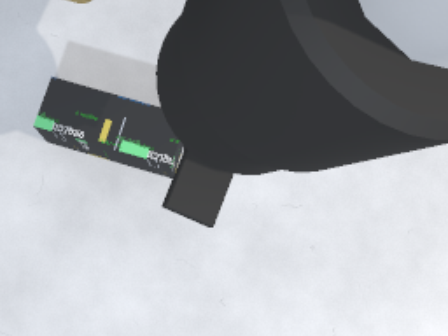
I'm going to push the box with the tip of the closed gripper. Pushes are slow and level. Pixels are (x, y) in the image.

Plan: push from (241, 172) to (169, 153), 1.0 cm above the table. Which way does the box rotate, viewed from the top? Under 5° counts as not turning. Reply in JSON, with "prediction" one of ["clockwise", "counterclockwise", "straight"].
{"prediction": "straight"}
